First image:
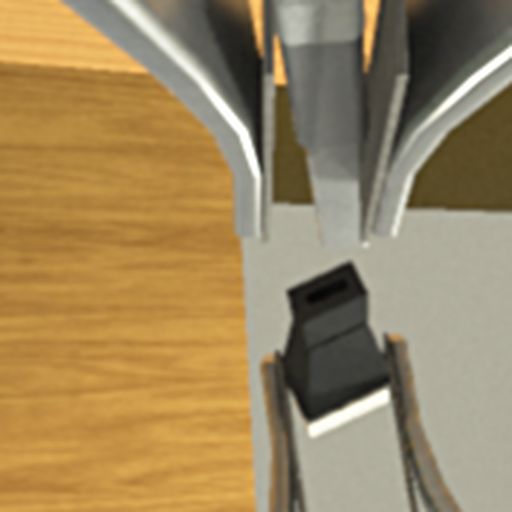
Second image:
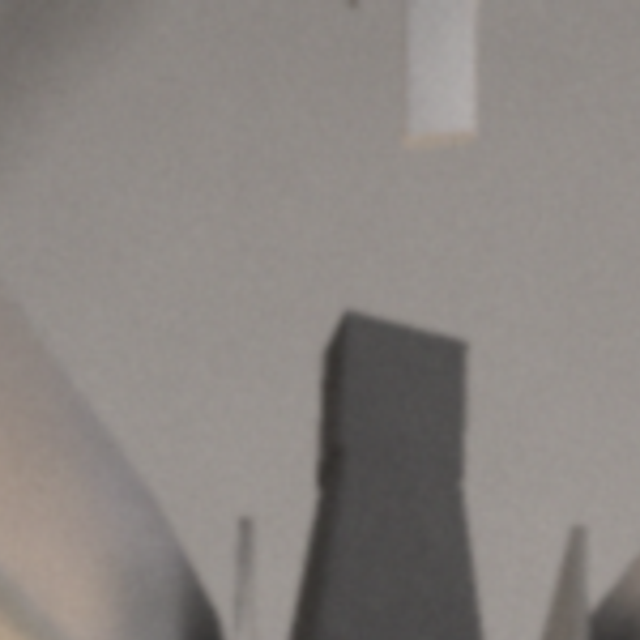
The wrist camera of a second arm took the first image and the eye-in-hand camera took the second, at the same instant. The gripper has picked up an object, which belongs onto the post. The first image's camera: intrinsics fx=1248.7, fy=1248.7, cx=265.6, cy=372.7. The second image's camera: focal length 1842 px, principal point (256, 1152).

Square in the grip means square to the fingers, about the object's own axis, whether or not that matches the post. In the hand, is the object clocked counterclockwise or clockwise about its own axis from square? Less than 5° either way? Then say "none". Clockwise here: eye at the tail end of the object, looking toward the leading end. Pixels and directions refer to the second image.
clockwise

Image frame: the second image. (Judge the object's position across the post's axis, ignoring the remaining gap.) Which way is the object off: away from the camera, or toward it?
away

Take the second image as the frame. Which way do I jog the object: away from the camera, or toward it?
toward

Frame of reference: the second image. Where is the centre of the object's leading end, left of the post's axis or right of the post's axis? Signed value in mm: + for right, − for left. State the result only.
-3.5

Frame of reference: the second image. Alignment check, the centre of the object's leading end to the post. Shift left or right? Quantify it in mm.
right, 3.5 mm

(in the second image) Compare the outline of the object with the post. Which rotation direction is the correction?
Counterclockwise

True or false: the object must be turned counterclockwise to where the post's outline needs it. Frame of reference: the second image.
True

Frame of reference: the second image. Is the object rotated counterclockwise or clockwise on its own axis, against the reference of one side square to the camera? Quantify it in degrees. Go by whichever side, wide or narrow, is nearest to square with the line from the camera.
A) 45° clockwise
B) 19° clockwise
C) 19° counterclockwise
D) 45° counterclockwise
B

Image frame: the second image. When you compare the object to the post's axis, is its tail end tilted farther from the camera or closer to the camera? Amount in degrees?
0°

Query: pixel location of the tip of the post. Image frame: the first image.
(345, 242)

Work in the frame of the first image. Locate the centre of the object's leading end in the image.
(327, 291)

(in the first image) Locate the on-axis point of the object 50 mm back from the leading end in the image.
(336, 377)

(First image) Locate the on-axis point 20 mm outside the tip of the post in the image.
(350, 291)

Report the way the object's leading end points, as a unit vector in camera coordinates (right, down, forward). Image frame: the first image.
[-0.08, -0.26, -0.96]

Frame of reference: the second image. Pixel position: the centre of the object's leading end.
(394, 346)

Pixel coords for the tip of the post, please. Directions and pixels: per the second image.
(438, 139)

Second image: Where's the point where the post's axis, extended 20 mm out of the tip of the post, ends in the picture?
(437, 332)

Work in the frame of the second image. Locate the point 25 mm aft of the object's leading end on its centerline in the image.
(384, 608)

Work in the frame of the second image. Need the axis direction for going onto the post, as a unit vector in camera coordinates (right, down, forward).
[0.03, -0.96, 0.28]

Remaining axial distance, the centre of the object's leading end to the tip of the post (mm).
20.8 mm

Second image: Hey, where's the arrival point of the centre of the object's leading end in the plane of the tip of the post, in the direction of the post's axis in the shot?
(398, 146)

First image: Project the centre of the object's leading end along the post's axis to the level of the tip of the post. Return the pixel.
(318, 240)
